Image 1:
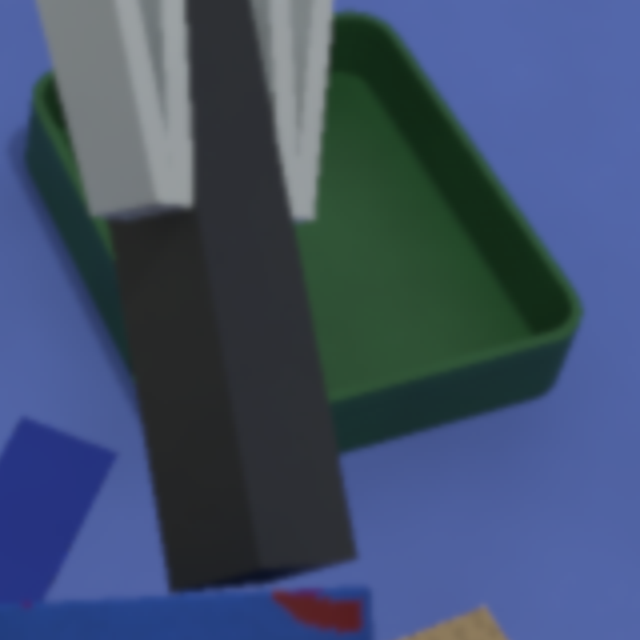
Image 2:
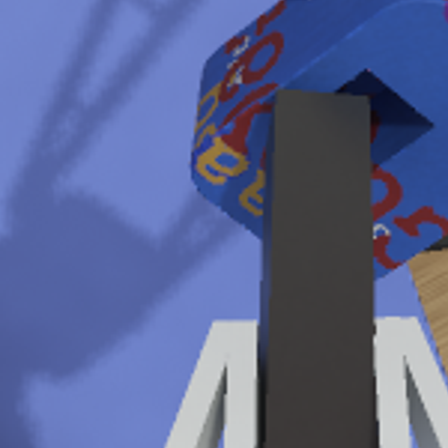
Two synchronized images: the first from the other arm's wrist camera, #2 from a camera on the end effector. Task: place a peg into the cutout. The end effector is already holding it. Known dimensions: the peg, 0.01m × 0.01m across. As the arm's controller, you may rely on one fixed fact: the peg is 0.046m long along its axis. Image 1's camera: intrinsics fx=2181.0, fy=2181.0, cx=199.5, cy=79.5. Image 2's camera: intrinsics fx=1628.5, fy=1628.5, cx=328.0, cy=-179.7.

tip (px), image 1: (264, 577)
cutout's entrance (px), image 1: (206, 594)
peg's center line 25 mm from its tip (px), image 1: (205, 249)
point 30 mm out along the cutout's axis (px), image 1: (186, 183)
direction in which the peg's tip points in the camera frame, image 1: [0.17, 0.94, -0.31]
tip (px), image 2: (316, 122)
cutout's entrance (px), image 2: (363, 125)
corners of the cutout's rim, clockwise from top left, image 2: (292, 123), (366, 70), (435, 127), (361, 179)
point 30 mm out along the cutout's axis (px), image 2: (364, 343)
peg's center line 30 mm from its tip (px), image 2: (315, 371)
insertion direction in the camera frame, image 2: [0.02, -0.51, 0.86]
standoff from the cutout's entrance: 1.0 mm
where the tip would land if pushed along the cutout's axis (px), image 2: (316, 116)
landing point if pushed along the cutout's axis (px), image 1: (264, 591)

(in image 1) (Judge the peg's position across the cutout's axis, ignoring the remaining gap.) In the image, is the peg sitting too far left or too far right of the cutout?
Right

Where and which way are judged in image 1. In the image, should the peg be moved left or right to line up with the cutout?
Left

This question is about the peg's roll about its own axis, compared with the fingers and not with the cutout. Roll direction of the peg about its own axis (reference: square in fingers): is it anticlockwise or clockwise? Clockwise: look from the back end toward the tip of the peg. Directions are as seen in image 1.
clockwise

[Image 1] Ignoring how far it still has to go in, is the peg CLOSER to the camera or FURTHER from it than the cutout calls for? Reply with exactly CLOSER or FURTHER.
FURTHER

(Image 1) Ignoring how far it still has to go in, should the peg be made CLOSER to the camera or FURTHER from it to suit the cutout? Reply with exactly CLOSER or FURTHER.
CLOSER

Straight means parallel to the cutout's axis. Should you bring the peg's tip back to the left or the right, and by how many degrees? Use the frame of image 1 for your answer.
The left, 7°

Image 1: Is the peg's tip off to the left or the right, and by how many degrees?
The right, 7°

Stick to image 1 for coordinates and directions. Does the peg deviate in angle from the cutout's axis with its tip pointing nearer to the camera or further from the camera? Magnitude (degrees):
nearer, 5°

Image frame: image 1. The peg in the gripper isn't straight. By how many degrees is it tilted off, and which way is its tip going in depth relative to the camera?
5°, tip toward the camera

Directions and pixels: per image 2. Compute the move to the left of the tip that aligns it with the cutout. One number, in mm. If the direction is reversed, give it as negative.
-5.1

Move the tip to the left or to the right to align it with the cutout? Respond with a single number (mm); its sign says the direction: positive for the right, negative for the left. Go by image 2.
5.1

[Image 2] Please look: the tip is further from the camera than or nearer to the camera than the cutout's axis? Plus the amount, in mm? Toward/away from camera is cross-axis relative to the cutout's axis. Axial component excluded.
nearer, 1.2 mm
